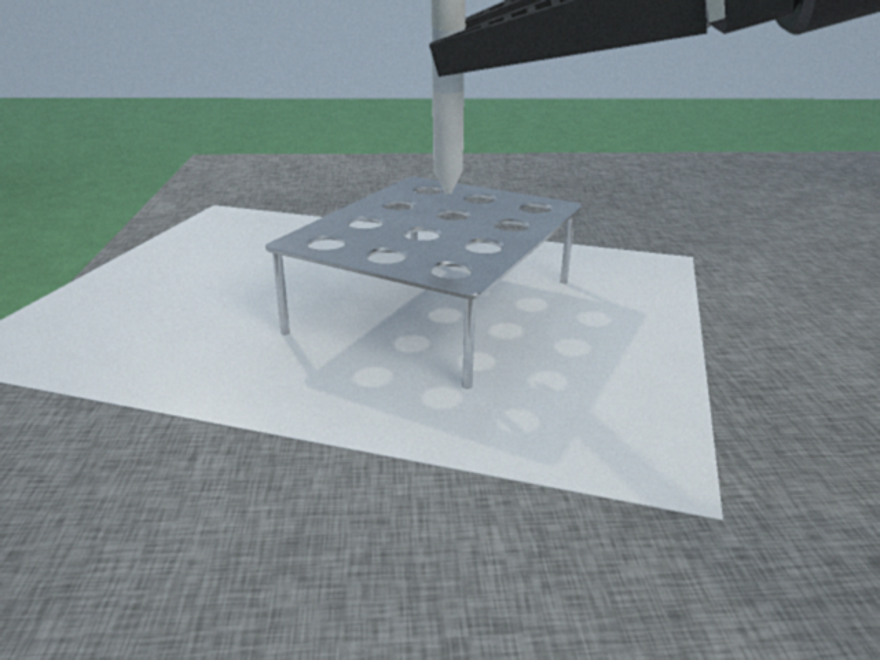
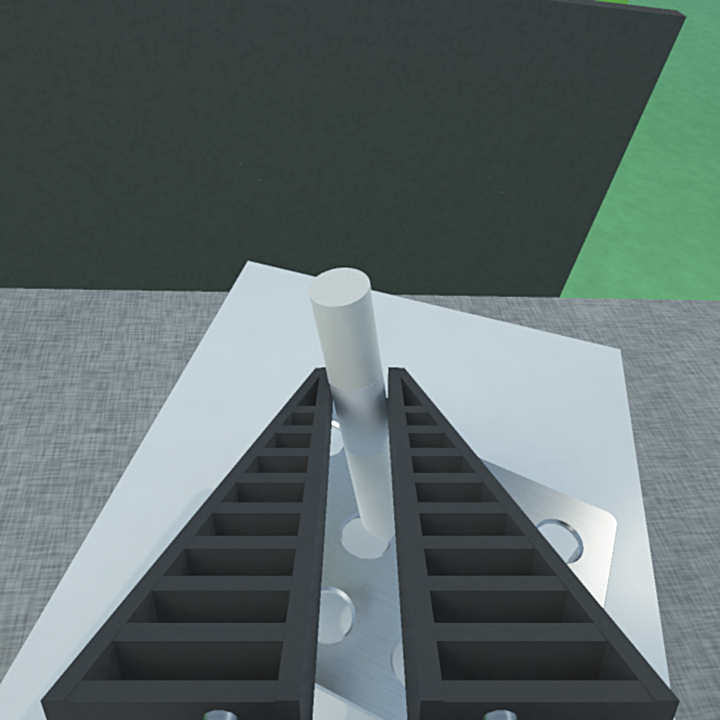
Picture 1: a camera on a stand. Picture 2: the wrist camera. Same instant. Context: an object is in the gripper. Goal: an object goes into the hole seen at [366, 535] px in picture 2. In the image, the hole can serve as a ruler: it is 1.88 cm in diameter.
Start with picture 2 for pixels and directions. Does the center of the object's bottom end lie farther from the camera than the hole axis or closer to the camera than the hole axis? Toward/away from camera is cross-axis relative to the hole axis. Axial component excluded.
closer
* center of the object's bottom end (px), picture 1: [448, 192]
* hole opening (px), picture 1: [422, 233]
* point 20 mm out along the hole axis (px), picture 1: [422, 196]
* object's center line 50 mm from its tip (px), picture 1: [448, 100]
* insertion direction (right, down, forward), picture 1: [-0.01, 0.88, 0.47]
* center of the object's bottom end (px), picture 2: [386, 536]
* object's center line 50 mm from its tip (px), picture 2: [369, 450]
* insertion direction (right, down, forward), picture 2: [-0.14, 0.71, 0.69]
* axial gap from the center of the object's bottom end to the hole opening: 22 mm
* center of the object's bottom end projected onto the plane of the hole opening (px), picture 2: [376, 566]
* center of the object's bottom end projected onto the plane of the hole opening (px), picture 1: [447, 231]
